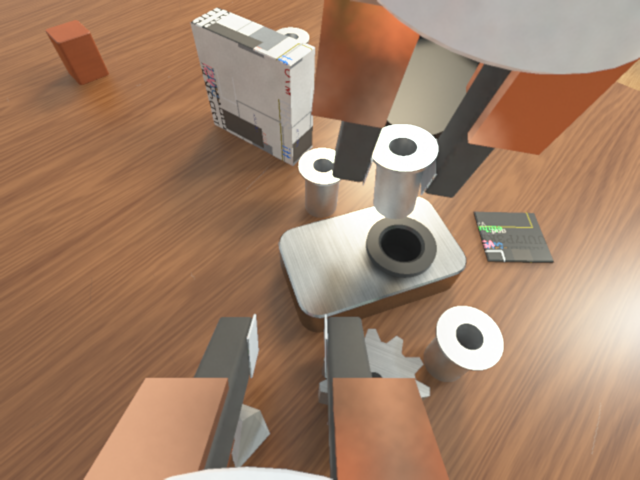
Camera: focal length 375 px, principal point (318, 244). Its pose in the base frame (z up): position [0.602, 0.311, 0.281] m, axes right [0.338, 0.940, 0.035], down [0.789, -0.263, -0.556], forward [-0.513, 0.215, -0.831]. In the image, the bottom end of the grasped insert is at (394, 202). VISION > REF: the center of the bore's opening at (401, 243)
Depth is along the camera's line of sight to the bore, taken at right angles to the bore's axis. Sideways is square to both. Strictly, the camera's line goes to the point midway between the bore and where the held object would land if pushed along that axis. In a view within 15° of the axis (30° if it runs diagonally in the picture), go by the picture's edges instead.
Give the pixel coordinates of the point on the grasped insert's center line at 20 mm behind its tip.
(399, 171)
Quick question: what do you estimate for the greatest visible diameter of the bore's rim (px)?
42
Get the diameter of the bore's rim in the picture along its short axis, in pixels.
33
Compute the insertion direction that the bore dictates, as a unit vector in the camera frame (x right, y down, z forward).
[-0.03, 0.56, 0.83]
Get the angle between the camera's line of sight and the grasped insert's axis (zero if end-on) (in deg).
41.1
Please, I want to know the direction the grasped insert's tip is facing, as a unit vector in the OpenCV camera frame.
[0.06, 0.56, 0.82]
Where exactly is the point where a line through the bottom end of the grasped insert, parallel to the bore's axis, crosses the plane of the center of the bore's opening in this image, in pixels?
(385, 230)
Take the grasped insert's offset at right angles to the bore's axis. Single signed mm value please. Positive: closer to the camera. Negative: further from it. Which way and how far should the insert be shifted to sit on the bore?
5
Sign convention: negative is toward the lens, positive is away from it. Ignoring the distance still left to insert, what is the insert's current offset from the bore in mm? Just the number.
5
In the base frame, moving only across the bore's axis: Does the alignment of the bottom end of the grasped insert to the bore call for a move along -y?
no
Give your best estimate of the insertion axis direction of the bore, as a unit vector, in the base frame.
[0.00, 0.00, -1.00]
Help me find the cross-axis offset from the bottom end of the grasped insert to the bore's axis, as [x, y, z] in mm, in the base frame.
[9.9, 4.2, 0.0]
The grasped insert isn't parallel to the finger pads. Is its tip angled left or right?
right
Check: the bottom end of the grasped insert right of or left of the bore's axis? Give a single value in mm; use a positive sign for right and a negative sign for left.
-10
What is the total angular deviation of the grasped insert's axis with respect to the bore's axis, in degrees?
5.7
